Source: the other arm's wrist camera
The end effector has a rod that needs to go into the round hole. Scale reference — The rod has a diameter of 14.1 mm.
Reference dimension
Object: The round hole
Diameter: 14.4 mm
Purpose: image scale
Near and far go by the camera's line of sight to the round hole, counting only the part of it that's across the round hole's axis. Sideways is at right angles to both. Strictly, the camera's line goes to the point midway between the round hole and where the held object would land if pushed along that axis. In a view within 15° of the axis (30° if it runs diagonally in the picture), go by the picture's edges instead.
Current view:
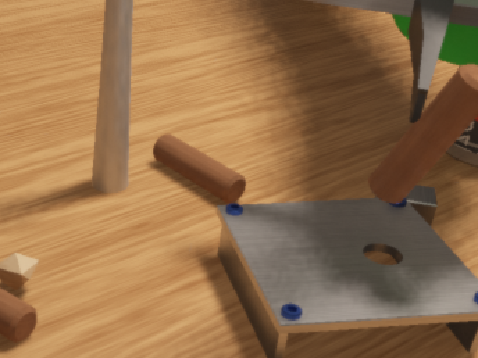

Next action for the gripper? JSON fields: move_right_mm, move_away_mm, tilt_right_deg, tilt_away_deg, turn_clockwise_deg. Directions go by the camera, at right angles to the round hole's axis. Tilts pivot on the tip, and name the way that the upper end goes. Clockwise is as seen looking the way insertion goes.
{"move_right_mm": 5.8, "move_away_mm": -3.5, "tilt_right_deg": -21, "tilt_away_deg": 6, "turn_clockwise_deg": 0}
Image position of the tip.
(383, 191)
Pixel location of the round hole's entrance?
(382, 253)
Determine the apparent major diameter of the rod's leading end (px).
31
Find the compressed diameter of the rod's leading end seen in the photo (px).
16
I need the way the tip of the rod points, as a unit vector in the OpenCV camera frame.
[-0.32, 0.60, 0.73]
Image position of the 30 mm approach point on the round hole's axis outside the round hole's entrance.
(403, 182)
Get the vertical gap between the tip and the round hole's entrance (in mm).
23.1
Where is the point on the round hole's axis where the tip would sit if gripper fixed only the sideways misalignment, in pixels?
(398, 199)
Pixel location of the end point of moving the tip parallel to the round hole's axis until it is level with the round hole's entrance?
(368, 245)
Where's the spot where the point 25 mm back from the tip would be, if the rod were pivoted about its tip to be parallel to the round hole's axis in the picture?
(401, 127)
